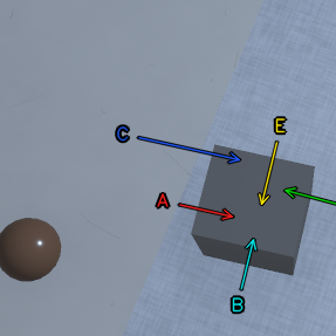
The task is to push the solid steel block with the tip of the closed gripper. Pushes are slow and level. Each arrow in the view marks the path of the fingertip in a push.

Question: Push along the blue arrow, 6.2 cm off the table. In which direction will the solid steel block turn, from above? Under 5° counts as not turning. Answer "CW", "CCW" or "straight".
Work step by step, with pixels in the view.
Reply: The push goes from (138, 137) to (239, 159).
In the view, it goes mostly right.
The center of mass is at (255, 213). Projected to the push's height, it's at (254, 203).
The push's line passes above the center of mass.
Pushing right, above the center of mass, turns it clockwise.
Answer: CW
